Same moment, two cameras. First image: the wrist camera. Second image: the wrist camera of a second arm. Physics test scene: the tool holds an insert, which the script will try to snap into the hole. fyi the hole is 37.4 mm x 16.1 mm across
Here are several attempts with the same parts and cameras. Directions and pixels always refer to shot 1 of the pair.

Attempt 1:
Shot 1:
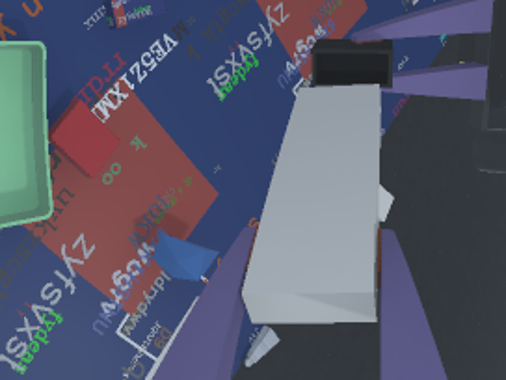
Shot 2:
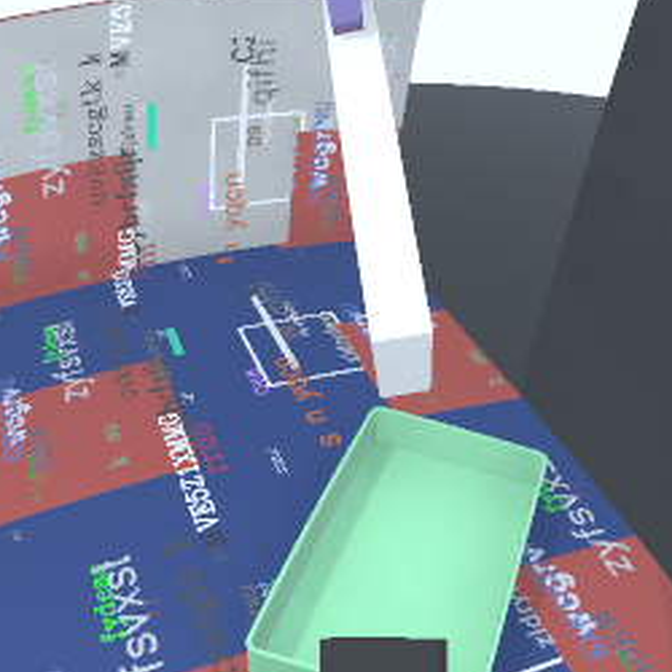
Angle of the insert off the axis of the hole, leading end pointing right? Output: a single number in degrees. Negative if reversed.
2

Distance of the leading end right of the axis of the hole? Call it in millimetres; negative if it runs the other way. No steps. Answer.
-2.3

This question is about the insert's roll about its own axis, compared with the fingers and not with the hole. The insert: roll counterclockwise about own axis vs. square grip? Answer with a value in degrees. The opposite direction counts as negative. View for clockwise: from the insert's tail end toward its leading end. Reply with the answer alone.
4

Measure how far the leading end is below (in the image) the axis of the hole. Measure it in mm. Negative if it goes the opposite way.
-0.2
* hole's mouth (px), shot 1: (351, 68)
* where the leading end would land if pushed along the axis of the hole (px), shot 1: (347, 68)

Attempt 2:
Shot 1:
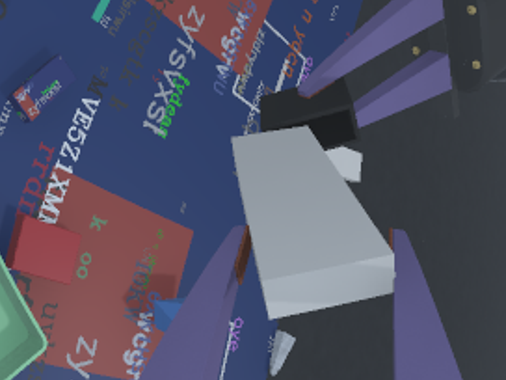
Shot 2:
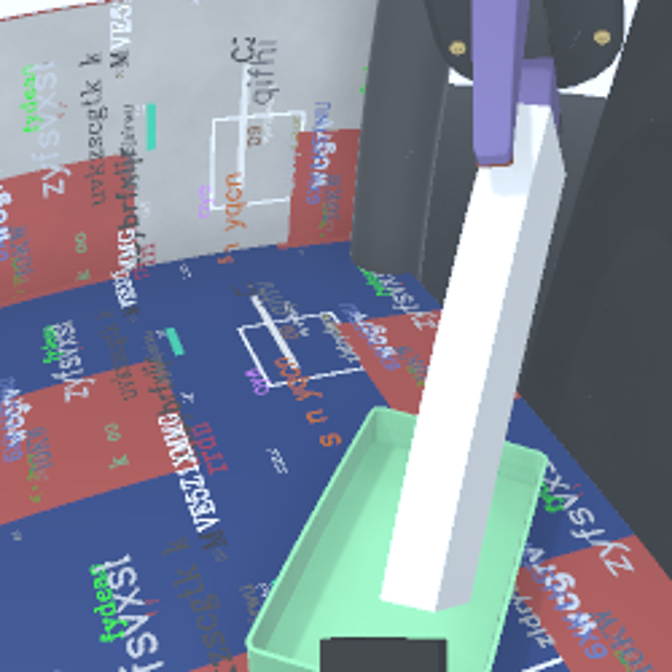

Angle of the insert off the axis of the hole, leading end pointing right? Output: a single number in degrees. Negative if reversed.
-7

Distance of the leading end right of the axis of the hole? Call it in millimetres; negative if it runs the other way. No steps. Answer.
-18.2

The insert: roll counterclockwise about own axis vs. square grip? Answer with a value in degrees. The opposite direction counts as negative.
4

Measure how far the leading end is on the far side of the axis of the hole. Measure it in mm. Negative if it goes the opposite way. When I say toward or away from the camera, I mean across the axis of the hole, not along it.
-3.5
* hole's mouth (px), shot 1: (312, 135)
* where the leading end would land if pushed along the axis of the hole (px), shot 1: (270, 134)

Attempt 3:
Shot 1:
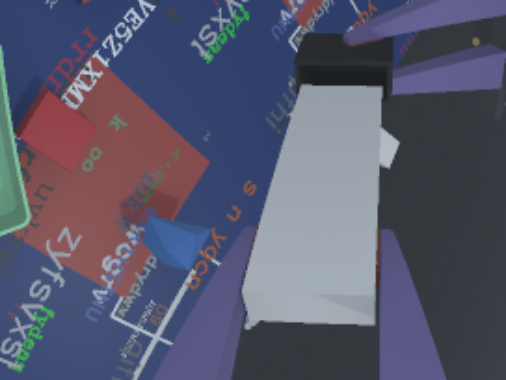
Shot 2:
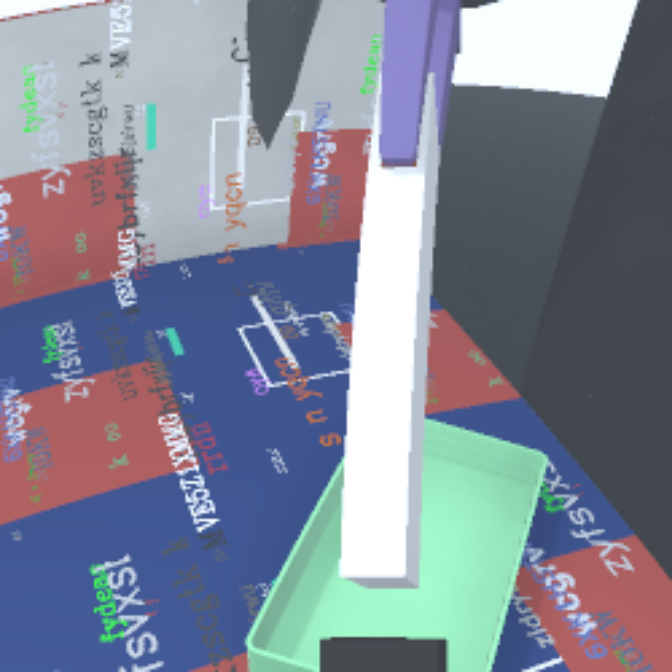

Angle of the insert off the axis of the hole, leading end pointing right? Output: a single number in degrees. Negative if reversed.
0

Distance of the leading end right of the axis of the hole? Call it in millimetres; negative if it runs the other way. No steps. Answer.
0.3

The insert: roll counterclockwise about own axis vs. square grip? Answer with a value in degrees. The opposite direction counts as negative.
0

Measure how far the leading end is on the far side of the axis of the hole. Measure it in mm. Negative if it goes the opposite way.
1.9
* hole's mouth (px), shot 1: (343, 82)
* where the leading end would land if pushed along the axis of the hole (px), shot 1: (343, 86)

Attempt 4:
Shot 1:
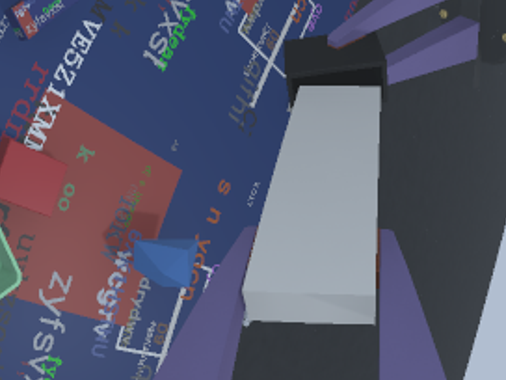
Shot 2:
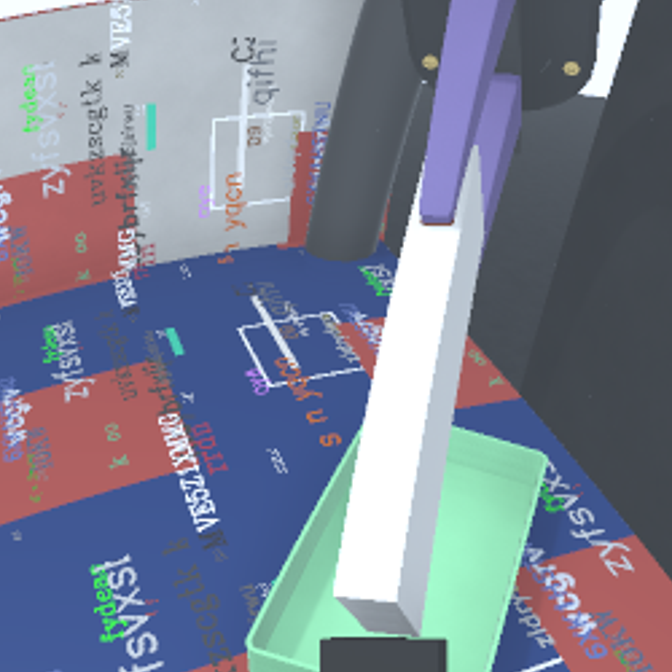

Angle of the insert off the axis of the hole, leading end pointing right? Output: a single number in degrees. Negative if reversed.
10

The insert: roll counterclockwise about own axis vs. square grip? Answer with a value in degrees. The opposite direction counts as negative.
0

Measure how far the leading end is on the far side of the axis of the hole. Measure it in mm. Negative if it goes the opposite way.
2.3
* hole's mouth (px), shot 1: (338, 88)
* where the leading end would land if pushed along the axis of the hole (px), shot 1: (339, 93)
